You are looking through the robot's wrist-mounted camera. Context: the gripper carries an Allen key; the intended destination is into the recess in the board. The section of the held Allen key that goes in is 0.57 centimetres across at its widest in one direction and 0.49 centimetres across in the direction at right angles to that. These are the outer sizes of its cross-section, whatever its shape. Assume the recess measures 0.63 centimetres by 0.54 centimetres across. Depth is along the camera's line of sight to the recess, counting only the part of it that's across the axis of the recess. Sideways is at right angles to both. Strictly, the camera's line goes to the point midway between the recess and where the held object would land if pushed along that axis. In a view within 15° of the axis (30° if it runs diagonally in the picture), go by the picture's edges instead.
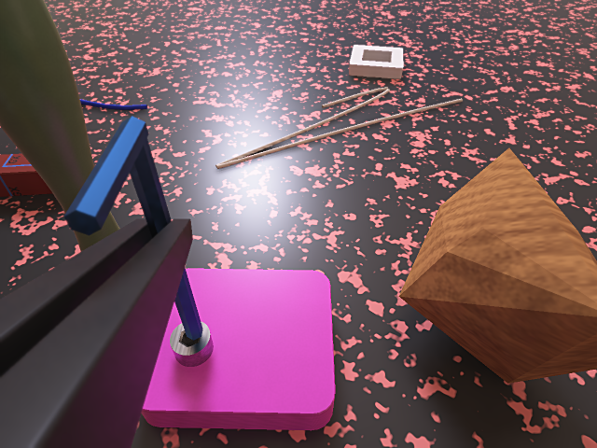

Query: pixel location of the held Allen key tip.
(195, 333)

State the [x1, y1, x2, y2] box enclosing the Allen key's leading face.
[187, 326, 203, 340]

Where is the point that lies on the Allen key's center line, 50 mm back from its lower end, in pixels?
(160, 224)

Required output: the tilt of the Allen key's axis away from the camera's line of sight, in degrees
34°

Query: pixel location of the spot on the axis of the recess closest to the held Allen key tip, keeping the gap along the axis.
(189, 334)

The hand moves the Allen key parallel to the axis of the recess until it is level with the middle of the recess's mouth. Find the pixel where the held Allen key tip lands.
(195, 335)

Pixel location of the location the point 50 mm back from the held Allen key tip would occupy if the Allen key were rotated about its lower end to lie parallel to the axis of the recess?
(160, 224)

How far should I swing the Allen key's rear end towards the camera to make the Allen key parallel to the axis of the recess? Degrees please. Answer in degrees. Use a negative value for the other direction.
0

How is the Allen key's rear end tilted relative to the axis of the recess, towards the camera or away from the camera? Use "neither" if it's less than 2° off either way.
neither

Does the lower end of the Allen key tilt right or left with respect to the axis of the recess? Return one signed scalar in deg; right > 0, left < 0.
0
